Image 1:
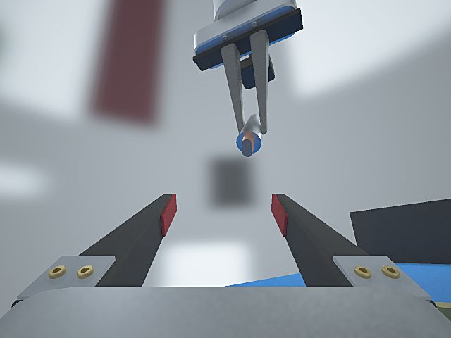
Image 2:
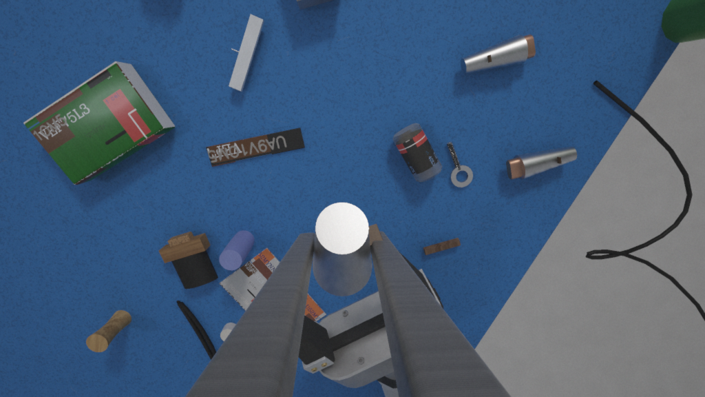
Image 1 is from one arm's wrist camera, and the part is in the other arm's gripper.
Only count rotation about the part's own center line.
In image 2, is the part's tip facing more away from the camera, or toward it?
away

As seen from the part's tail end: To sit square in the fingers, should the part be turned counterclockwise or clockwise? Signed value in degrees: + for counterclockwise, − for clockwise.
-17

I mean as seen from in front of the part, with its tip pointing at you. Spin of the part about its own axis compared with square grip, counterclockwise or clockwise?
clockwise

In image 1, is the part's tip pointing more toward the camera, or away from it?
toward

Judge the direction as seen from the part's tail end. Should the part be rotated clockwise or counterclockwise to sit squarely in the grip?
clockwise
